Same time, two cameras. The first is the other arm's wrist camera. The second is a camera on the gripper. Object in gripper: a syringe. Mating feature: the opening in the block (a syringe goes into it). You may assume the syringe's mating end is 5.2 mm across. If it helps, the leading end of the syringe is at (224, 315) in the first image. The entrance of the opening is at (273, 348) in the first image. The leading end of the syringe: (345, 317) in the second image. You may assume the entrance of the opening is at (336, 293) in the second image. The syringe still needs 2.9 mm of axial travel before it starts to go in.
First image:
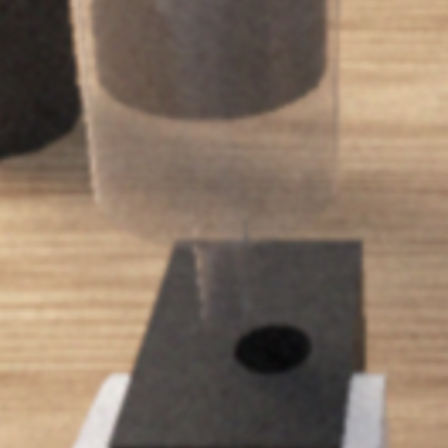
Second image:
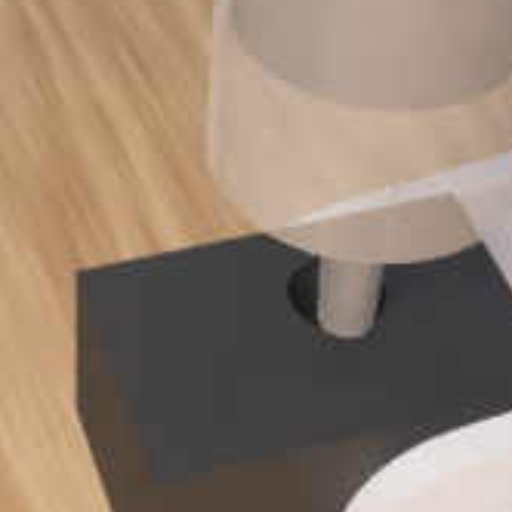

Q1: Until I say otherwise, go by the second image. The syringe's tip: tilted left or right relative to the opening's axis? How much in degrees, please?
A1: Right, 1°
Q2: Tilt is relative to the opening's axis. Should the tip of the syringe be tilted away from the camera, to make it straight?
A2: Yes
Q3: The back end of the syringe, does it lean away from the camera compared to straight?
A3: Yes
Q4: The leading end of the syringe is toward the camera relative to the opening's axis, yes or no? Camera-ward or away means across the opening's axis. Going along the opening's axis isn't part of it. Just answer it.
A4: Yes
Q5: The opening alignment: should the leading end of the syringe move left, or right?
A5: Left
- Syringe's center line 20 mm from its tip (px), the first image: (216, 142)
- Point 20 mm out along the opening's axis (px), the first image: (258, 175)
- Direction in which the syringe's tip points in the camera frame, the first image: [-0.05, 0.87, 0.49]
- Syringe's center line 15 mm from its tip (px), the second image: (363, 165)
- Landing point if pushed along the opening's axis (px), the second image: (342, 343)
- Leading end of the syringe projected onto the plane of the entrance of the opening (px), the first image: (226, 339)
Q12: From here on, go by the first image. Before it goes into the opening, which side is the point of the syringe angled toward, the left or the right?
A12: It's angled toward the left.
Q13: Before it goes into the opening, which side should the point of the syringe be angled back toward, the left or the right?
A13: It should be angled back toward the right.
